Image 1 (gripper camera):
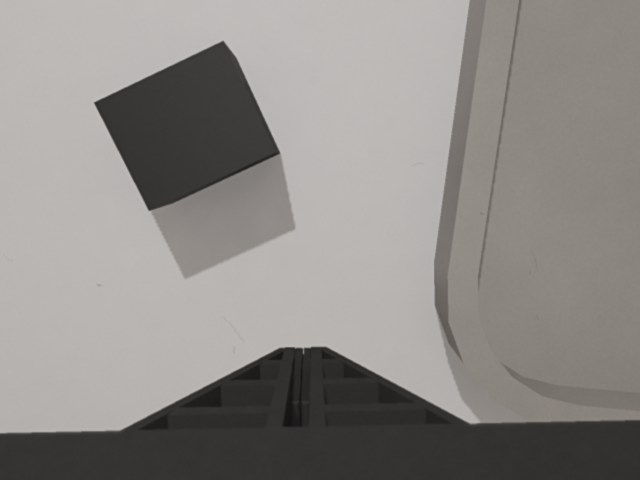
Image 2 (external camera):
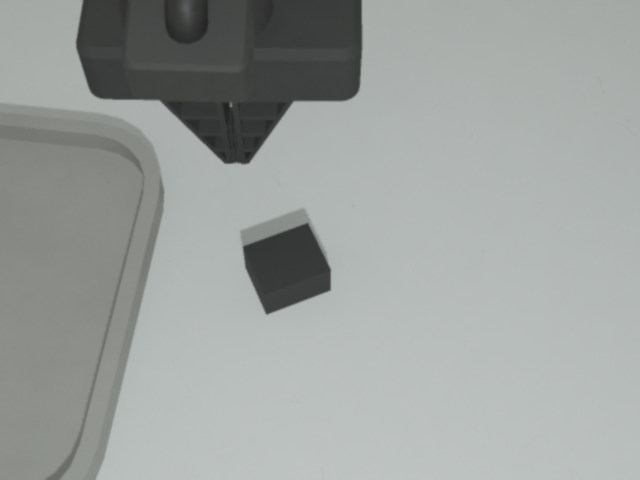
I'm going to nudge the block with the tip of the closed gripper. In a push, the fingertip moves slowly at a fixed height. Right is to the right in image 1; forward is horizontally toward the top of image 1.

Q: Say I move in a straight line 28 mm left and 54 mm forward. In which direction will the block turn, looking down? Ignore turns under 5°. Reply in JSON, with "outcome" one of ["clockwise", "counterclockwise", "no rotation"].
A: {"outcome": "clockwise"}
